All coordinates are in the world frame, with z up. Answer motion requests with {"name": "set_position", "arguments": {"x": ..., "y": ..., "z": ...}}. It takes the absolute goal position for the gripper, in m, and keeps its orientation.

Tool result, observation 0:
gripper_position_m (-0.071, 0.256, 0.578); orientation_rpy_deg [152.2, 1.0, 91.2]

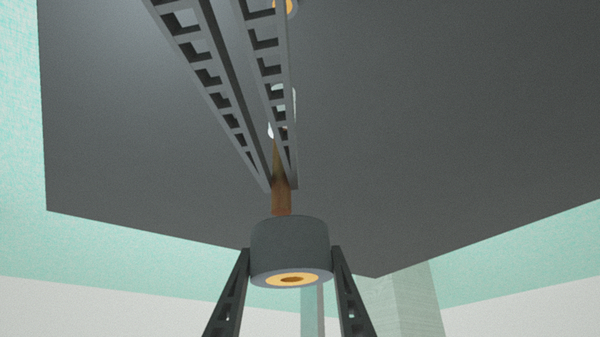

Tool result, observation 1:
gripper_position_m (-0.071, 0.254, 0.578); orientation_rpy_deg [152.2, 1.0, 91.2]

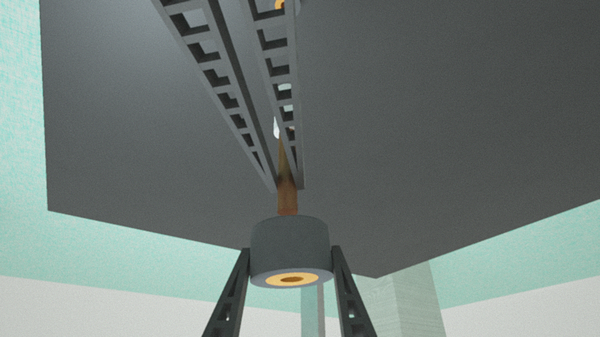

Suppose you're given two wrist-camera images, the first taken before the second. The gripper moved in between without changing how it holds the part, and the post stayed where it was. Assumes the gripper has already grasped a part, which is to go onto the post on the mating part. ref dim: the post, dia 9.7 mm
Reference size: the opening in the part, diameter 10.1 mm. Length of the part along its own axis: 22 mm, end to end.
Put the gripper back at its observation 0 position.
{"name": "set_position", "arguments": {"x": -0.071, "y": 0.256, "z": 0.578}}
